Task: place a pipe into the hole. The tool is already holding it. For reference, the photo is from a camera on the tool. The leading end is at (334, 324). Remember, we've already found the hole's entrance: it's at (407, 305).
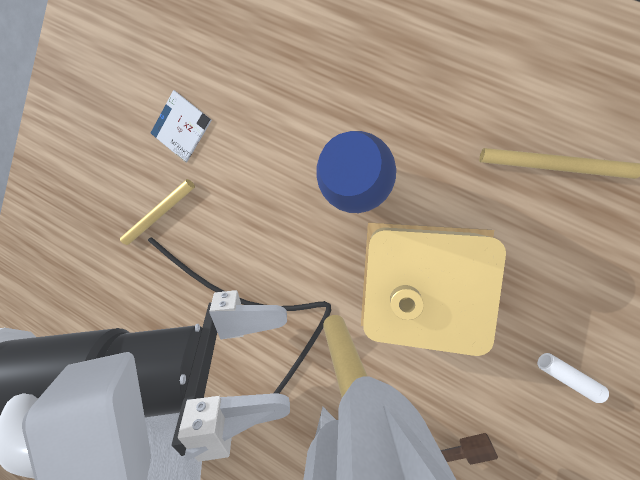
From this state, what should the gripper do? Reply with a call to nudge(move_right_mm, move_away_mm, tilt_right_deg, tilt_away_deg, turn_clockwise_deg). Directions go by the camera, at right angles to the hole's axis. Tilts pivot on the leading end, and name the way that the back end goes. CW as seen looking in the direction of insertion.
nudge(35.5, 9.8, -19, -6, 0)
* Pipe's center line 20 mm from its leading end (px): (343, 353)
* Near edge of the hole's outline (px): (407, 297)
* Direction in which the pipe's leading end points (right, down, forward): [-0.12, -0.21, 0.97]
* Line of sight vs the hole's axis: 20 deg
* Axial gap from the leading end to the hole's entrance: 60.3 mm
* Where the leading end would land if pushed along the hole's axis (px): (349, 286)
